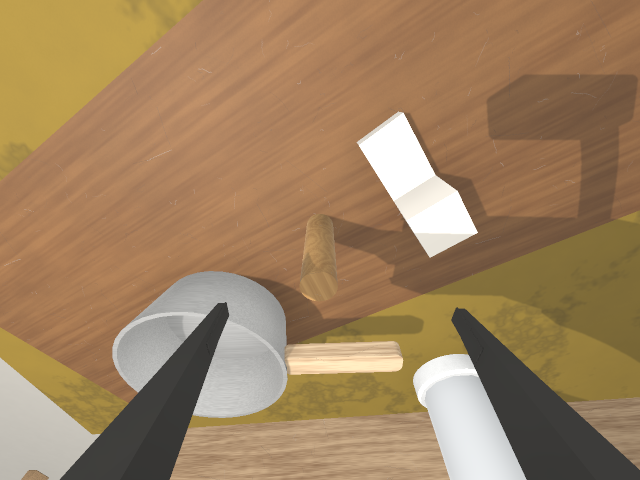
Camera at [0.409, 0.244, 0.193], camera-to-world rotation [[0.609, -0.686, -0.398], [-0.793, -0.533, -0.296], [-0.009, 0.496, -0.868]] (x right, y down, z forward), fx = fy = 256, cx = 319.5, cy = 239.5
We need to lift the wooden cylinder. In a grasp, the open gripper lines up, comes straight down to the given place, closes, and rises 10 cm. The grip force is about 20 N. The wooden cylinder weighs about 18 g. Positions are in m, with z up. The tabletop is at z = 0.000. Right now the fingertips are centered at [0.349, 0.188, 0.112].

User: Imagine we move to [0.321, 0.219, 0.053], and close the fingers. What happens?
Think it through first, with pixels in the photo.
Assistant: Open fingertips: [193, 246] and [345, 249]
Their height above the table: 0.053 m
Way in: clear.
The fingers overlap it by 0.026 m from their tips.
They only catch its edge, so the first finger pushes it aside.
Answer: A finger catches its edge, and pushes it aside.

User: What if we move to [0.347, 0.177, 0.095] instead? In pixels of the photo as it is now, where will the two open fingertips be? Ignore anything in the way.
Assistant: [255, 296] and [448, 301]

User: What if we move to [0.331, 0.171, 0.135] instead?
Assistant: [224, 397] and [468, 402]
